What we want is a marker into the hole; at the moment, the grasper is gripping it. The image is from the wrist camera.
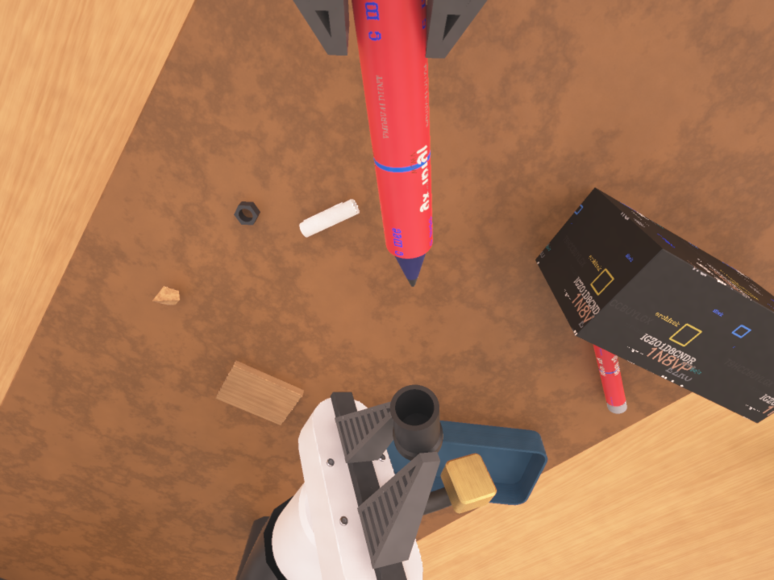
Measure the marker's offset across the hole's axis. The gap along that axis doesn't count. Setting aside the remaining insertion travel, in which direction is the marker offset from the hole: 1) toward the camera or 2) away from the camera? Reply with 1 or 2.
2
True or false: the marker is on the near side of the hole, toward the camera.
False
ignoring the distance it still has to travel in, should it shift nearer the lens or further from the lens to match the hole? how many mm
nearer the lens, 25 mm
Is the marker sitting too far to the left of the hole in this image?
No
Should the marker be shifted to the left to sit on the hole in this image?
Yes
